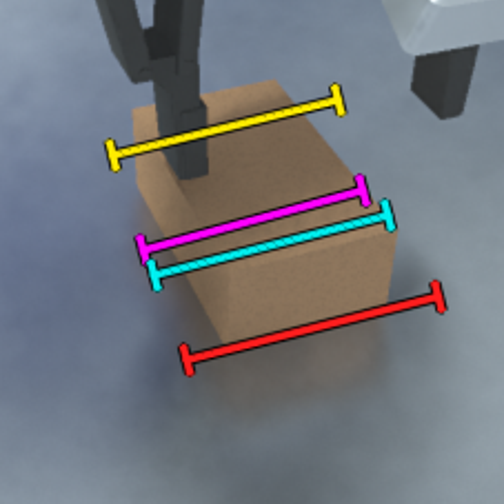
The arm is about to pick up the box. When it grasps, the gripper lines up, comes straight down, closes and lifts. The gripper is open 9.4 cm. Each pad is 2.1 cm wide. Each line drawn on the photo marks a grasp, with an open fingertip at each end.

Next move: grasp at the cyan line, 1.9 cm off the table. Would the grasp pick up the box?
Yes.
